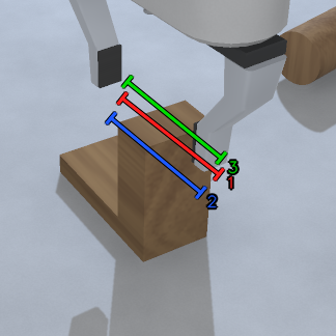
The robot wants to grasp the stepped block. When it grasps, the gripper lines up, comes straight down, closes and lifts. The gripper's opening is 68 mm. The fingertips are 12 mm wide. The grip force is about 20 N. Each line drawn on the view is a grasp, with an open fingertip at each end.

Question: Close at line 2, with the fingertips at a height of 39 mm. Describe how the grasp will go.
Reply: It's held firmly, and lifts cleanly.
